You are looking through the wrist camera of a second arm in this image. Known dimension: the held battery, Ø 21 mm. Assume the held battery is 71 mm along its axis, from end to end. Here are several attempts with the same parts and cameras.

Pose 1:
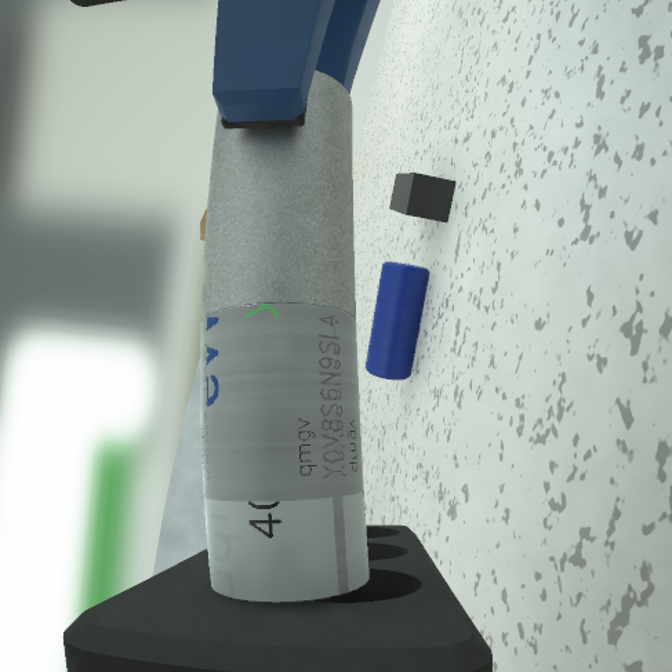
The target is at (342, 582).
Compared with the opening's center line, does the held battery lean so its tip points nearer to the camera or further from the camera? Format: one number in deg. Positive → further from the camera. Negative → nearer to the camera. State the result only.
1
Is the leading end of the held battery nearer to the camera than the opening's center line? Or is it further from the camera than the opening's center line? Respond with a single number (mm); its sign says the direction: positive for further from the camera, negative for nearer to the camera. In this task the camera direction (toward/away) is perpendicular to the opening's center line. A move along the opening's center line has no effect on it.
-3.8
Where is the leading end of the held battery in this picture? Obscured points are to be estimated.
(290, 583)
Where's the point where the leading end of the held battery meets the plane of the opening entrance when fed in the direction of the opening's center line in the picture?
(290, 588)
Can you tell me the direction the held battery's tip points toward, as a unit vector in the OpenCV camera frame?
[0.06, 0.99, -0.12]

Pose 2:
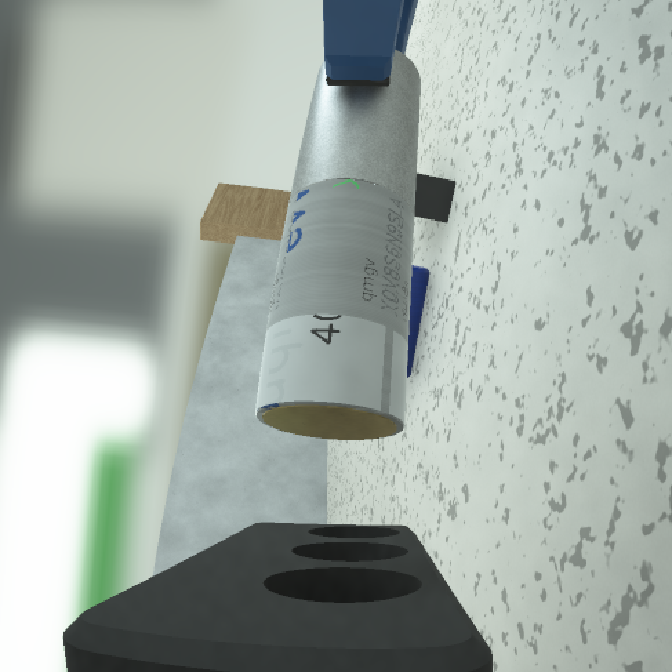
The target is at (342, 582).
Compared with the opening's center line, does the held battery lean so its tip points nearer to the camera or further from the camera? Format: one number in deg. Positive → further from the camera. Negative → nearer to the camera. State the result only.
-10
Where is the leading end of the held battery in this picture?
(329, 425)
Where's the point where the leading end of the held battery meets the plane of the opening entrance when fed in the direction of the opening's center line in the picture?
(329, 582)
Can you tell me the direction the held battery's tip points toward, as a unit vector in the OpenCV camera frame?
[-0.04, 0.95, -0.32]

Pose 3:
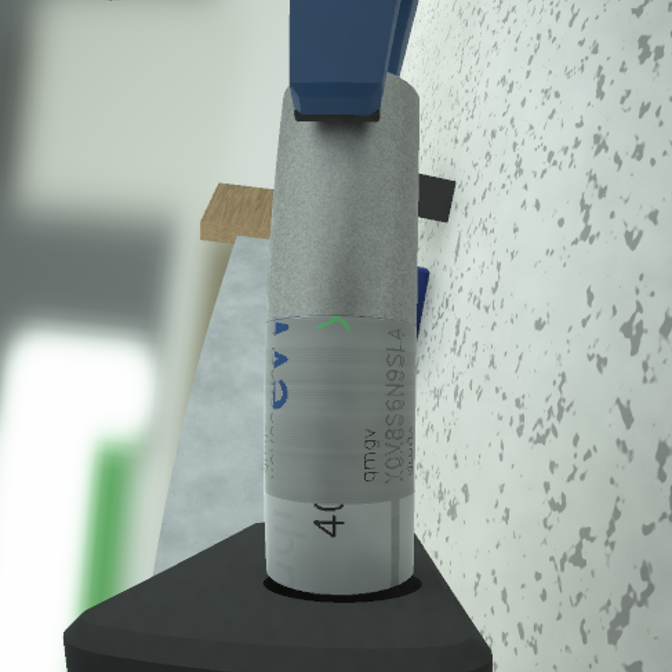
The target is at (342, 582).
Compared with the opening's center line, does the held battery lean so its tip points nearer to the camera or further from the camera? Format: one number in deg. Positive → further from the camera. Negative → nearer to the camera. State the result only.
7
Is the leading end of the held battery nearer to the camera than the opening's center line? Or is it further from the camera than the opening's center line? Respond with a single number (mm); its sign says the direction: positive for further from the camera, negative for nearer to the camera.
1.8
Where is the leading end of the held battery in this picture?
(340, 570)
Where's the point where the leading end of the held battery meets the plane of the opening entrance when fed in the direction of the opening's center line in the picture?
(340, 579)
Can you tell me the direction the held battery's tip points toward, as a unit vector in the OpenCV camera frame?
[-0.01, 1.00, -0.03]

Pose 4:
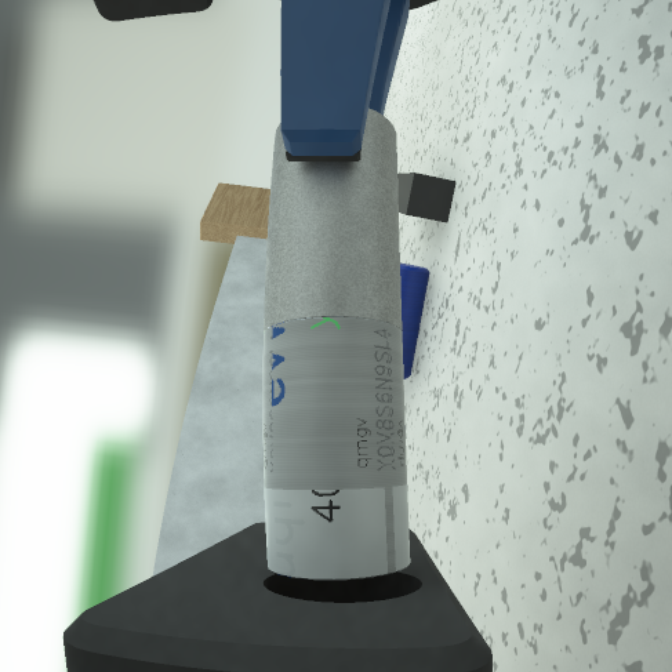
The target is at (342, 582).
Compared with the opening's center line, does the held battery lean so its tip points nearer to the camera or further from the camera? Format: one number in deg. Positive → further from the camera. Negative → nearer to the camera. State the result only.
0
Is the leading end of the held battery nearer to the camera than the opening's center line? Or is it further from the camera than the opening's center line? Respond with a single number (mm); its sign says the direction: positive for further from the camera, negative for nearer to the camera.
4.2
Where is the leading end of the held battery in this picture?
(339, 566)
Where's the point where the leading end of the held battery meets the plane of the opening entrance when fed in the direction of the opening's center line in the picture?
(339, 576)
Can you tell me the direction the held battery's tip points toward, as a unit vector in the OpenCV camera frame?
[0.04, 0.99, -0.15]

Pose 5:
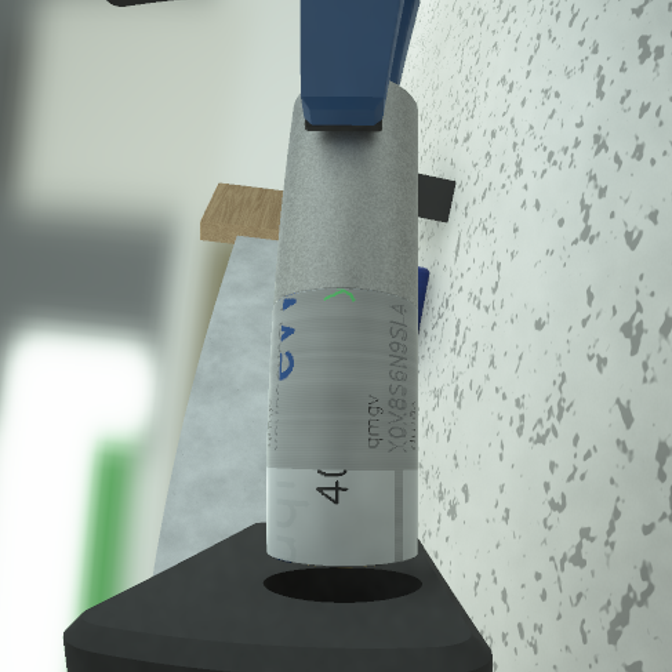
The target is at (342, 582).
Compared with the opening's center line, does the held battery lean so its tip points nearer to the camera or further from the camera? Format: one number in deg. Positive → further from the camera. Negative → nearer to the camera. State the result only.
0
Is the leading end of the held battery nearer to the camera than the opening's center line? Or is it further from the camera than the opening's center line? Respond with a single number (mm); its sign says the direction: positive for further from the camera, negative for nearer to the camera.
0.0
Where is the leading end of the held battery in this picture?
(342, 554)
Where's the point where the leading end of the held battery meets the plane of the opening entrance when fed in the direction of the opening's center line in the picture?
(342, 582)
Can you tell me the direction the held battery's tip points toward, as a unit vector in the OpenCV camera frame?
[0.00, 0.99, -0.15]

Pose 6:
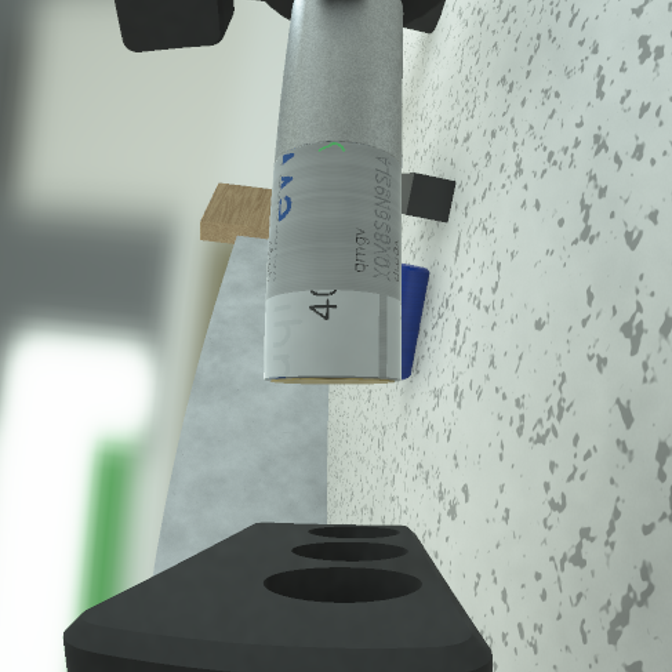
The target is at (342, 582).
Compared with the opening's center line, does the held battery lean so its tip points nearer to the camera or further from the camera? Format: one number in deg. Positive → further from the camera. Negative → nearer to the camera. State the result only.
6
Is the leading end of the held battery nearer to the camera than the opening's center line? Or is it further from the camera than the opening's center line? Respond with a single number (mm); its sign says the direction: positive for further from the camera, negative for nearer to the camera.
6.2
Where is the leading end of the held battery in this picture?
(332, 382)
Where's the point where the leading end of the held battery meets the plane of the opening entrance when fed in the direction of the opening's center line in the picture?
(331, 573)
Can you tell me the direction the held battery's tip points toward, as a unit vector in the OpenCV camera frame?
[0.00, 1.00, -0.05]

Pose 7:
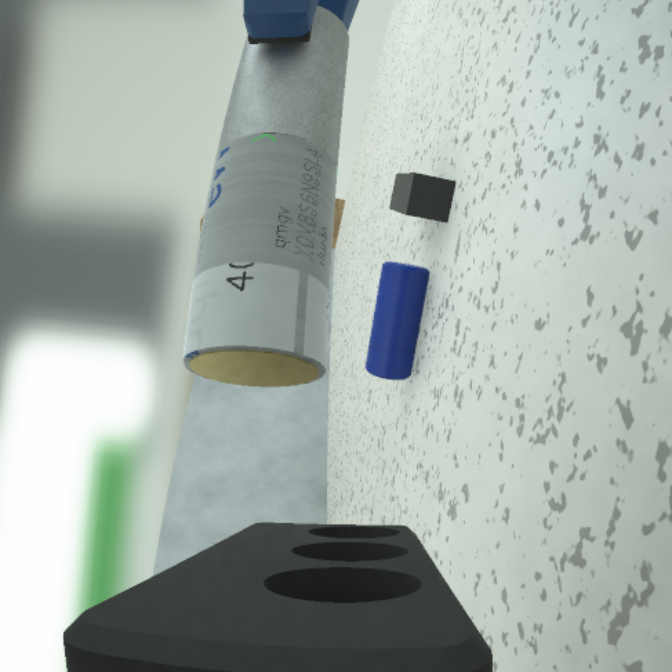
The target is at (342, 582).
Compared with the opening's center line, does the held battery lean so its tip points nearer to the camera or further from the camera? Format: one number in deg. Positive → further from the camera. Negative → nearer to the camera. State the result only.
-6
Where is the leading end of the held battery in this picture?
(253, 371)
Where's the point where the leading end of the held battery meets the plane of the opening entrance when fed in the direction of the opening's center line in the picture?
(251, 578)
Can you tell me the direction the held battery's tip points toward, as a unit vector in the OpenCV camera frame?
[0.01, 0.97, -0.26]

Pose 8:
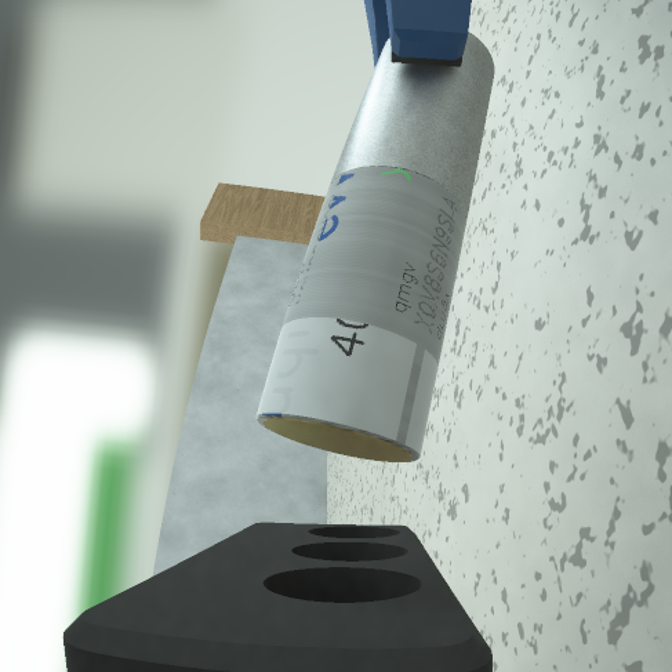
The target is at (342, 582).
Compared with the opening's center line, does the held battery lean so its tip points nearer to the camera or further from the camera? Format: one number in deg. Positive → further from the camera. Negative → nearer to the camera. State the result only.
-7
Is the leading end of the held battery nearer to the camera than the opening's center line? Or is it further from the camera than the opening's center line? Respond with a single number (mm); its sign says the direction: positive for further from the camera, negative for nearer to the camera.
-8.1
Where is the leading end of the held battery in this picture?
(336, 442)
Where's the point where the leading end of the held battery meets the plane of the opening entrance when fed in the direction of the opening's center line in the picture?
(337, 596)
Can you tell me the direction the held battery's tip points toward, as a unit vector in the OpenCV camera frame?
[-0.20, 0.93, -0.30]
